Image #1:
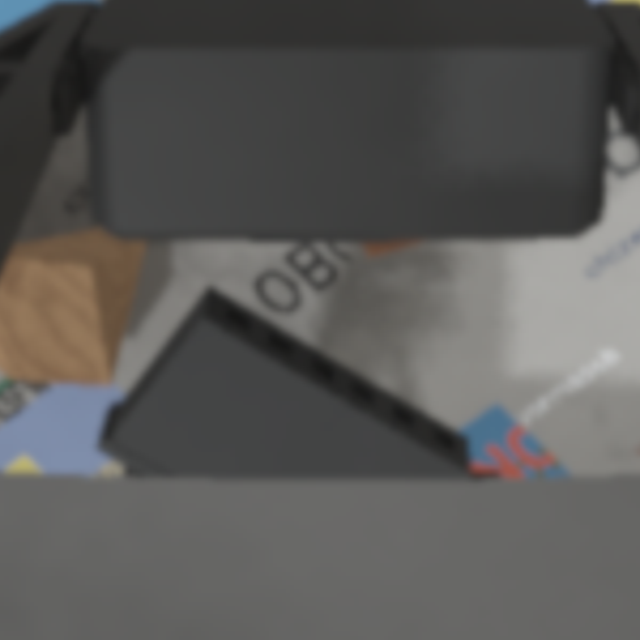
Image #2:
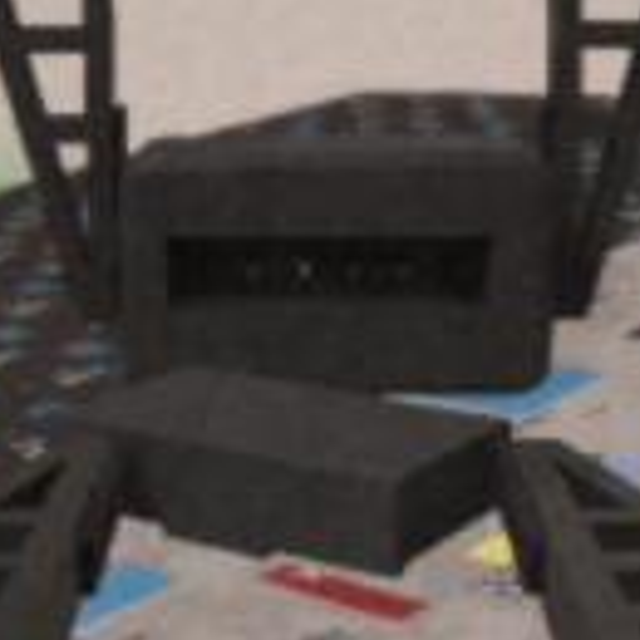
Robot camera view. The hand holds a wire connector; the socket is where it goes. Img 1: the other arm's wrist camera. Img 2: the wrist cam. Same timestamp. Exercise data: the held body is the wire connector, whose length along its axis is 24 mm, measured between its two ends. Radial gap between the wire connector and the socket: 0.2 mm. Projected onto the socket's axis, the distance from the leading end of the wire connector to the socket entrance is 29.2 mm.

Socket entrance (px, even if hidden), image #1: [336, 195]
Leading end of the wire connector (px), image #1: [342, 380]
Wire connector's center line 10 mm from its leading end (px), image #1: [296, 436]
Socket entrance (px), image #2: [329, 272]
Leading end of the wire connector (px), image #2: [344, 429]
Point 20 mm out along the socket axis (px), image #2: [334, 306]
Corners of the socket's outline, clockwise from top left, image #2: [162, 236], [495, 235], [494, 308], [163, 310]
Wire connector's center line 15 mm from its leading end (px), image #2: [260, 467]
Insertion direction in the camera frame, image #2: [-0.02, -0.20, 0.98]
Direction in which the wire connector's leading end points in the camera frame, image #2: [0.56, -0.19, 0.81]
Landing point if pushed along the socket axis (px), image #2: [334, 364]
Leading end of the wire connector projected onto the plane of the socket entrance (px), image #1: [342, 158]
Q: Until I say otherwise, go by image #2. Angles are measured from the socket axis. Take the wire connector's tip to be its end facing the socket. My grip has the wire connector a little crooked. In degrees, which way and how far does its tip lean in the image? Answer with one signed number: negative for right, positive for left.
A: -35°
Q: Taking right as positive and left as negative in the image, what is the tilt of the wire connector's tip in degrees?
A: 35°
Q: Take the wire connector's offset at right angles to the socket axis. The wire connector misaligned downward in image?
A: Yes
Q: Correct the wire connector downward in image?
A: No
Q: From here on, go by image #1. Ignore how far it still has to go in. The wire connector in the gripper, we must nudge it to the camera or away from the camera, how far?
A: To the camera, 11 mm.
